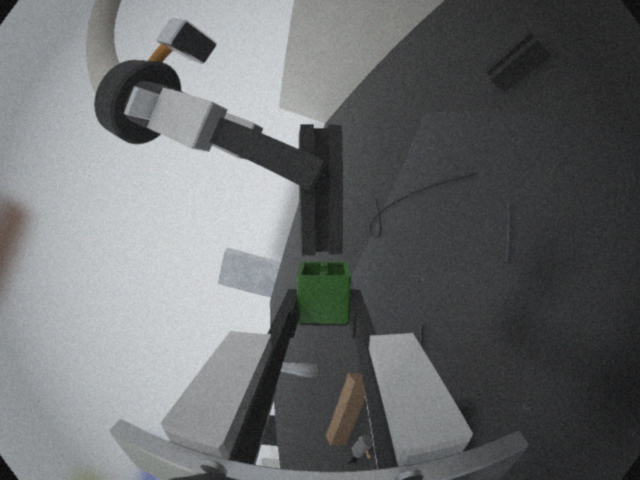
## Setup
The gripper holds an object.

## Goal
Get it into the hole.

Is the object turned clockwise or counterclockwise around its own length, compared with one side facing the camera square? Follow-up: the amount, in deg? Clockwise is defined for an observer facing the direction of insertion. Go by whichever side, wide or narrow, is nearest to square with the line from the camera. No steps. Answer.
counterclockwise, 7°

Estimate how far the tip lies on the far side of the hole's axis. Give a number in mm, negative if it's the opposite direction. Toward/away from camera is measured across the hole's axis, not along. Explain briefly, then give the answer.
Tip at (320, 250), hole at (324, 268)
Gap along the axis ≈ 11.8 mm
Pushed straight in, it lands at (320, 270)
Its miss has a component of 2.4 px toward the camera
Scale that way ≈ 0.53 px/mm
Offset = 2.4 / 0.53 = 4.5 mm
Final answer: -4.5

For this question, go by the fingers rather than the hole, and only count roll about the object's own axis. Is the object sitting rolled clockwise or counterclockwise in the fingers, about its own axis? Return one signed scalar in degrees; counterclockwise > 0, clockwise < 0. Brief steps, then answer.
Across its tip, its midline runs from (301, 250) to (338, 249)
Square in the fingers, that would run from (301, 249) to (338, 251)
So it's rolled about 20° counterclockwise
Final answer: 20

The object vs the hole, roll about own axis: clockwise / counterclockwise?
counterclockwise
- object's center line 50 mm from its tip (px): (319, 157)
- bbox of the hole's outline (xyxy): [301, 262, 345, 275]
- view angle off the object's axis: 77°
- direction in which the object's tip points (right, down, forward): [0.01, 0.98, 0.19]
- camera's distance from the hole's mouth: 13.8 cm
